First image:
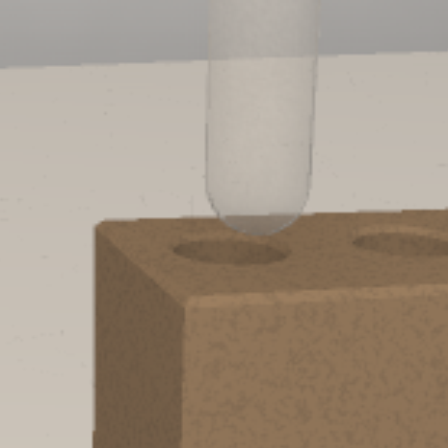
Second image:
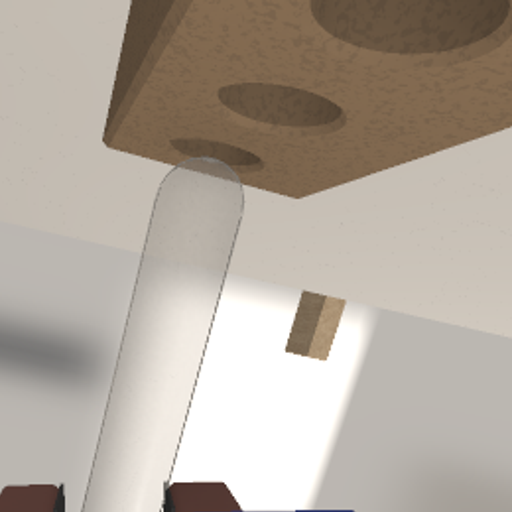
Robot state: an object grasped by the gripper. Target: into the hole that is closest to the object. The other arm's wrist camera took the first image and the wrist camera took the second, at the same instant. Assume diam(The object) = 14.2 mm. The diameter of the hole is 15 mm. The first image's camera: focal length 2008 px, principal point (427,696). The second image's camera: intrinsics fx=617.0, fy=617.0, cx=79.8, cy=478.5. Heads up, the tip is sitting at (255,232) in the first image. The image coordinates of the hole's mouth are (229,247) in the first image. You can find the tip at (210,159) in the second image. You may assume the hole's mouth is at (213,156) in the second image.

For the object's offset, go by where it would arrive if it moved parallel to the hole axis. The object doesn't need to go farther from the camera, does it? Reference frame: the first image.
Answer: No, it doesn't.
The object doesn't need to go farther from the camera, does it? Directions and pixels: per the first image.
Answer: No, it doesn't.
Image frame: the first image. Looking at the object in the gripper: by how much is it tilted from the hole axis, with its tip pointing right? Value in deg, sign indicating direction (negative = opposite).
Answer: 0
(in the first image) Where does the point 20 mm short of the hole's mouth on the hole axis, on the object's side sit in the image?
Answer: (234,95)
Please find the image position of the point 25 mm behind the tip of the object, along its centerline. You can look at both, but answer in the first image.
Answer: (263,41)
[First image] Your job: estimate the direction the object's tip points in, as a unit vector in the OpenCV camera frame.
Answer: [-0.08, 0.89, 0.46]
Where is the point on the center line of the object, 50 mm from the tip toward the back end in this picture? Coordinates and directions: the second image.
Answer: (133,462)
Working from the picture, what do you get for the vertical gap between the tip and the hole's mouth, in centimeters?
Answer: 0.16 cm
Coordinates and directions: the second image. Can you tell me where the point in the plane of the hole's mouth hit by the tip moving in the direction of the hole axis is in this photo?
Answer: (213,148)
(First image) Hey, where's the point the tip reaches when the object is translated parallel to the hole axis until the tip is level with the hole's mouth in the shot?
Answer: (255,244)
